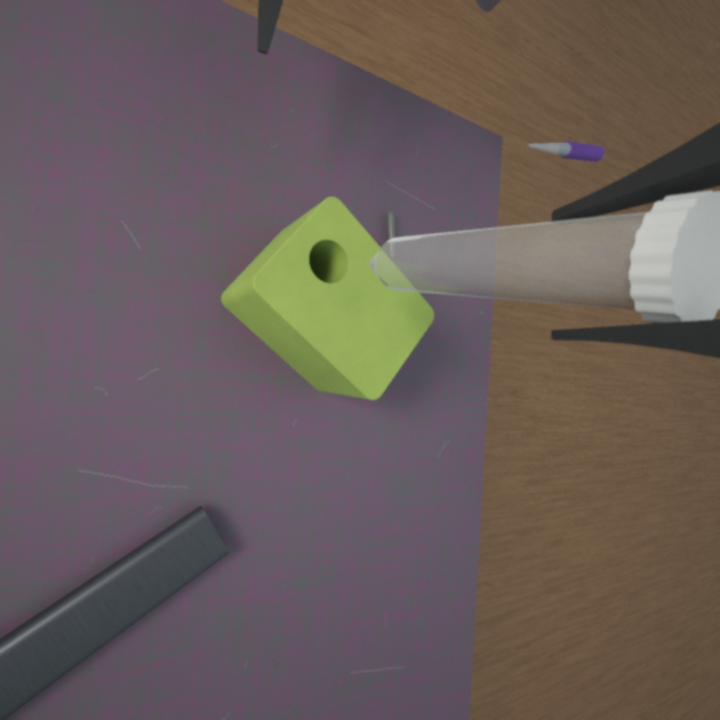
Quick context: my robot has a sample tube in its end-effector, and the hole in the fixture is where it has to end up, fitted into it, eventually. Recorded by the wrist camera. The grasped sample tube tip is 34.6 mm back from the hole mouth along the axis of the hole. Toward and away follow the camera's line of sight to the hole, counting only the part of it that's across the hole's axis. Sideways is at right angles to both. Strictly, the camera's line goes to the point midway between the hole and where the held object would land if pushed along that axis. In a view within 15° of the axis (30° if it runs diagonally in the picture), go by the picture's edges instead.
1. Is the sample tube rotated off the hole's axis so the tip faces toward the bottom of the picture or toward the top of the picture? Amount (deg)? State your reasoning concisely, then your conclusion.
Tip at [374, 264]
50 mm back along its center line: [459, 263]
If it were straight, that would be at [461, 234]
The difference has a component of 26.2 px toward the bottom of the picture
At about 3.31 px/mm, that's 26.2 / 3.31 = 7.9 mm
Its back end leans asin(7.9 / 50) = 9° that way, so its tip points toward the top of the picture
Final answer: Up, 9°
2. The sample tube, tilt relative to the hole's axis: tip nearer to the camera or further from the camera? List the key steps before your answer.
Tip at [374, 264]
50 mm back along its center line: [459, 263]
If it were straight, that would be at [461, 234]
The difference has a component of 9.5 px nearer to the camera
At about 2.43 px/mm, that's 9.5 / 2.43 = 3.9 mm
Its back end leans asin(3.9 / 50) = 4° that way, so its tip points further from the camera
Final answer: Further
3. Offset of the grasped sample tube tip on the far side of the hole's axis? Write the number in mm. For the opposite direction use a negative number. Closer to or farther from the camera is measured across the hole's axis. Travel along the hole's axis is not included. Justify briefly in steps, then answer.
Tip at [374, 264], hole at [328, 261]
Gap along the axis ≈ 34.6 mm
Pushed straight in, it lands at [335, 277]
Its miss has a component of 0.5 px further from the camera
Scale that way ≈ 1.85 px/mm
Offset = 0.5 / 1.85 = 0.3 mm
Final answer: 0.3
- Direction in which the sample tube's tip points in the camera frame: [-0.49, -0.17, 0.86]
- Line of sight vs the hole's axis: 29°
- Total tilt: 10°
